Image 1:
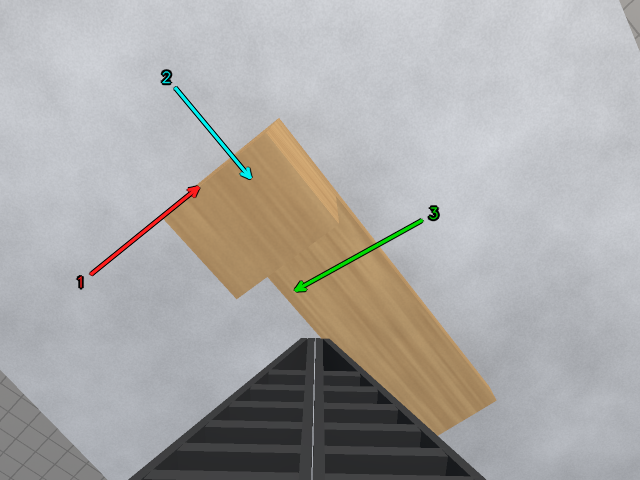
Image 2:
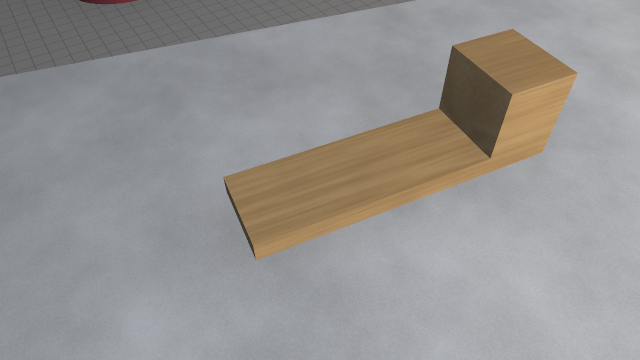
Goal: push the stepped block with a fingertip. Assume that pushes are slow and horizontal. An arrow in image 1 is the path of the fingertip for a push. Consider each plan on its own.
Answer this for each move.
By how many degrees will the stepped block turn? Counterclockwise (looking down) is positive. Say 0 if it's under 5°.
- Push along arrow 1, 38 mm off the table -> -13
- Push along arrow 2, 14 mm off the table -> 0
